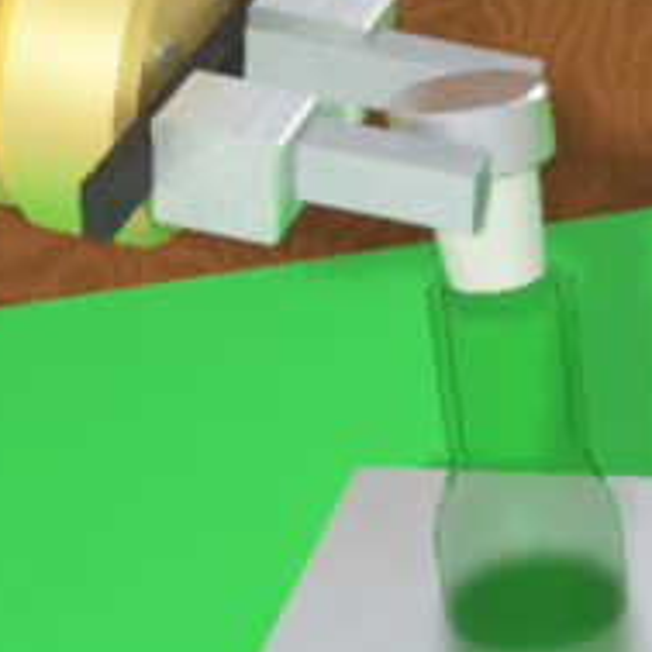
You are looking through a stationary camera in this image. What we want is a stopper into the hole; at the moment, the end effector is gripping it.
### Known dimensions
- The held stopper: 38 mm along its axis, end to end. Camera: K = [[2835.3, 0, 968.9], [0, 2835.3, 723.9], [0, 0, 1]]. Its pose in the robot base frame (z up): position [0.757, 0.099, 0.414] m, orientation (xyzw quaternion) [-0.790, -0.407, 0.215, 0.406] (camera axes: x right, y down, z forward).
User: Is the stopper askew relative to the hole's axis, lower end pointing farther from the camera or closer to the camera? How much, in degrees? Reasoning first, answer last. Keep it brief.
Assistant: If it were straight, the stopper would be seen about 64° from end-on
It's seen about 72° from end-on
Its tail end leans 72 - 64 = 8° farther from the camera, so its lower end points closer to the camera
Answer: closer, 8°
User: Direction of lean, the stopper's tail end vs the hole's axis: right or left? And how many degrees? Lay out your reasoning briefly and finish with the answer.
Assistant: Lower end at [497, 275]
30 mm back along its center line: [472, 132]
If it were straight, that would be at [481, 138]
The difference has a component of 8.4 px left
At about 5.08 px/mm, that's 8.4 / 5.08 = 1.7 mm
Its tail end leans asin(1.7 / 30) = 3° that way, so its lower end points right
Answer: left, 3°
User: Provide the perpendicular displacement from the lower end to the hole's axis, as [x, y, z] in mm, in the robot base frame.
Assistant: [-0.7, 0.6, 0.0]
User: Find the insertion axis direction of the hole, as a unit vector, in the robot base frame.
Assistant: [0.00, 0.00, -1.00]
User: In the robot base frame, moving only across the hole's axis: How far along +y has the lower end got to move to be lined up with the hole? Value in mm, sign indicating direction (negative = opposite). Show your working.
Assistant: Move right ≈ 0.3 mm, along [0.42, 0.91, 0.00]
Move farther from the camera ≈ 0.9 mm, along [-0.91, 0.42, 0.00]
y: 0.3 × 0.91 + 0.9 × 0.42 = 0.7 mm
Answer: +0.7
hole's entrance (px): [500, 287]
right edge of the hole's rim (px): [558, 282]
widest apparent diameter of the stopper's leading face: 97 px
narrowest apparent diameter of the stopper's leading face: 30 px
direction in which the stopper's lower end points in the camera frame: [0.09, 0.88, 0.47]
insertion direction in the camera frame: [0.01, 0.82, 0.58]
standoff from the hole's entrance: 3.2 mm
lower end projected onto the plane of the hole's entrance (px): [499, 289]
